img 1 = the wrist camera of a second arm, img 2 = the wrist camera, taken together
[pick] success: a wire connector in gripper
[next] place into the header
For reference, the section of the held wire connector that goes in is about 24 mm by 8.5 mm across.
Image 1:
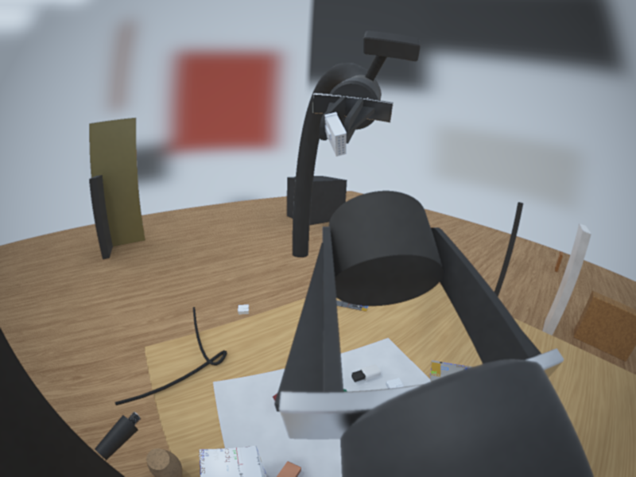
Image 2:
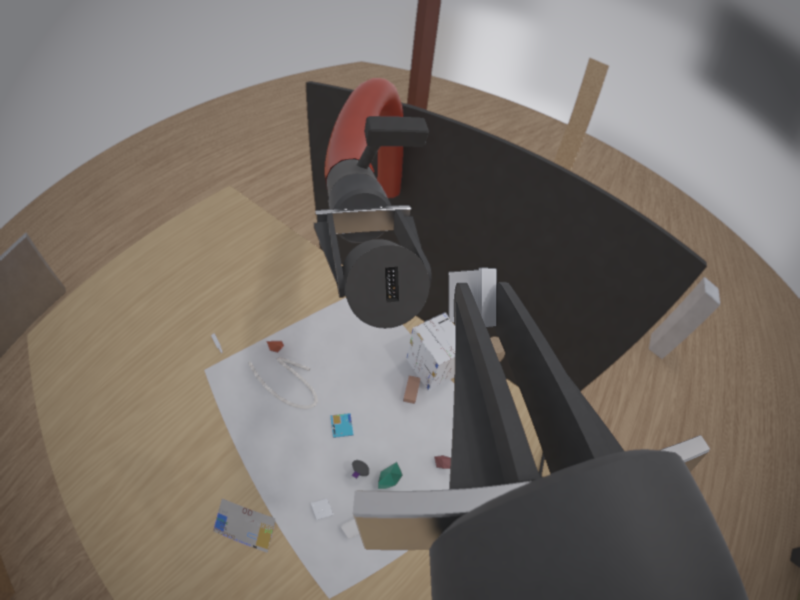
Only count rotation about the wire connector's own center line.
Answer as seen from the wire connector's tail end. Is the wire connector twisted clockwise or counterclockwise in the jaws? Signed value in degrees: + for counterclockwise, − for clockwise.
0
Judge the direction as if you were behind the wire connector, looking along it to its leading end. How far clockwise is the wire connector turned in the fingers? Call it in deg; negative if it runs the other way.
0
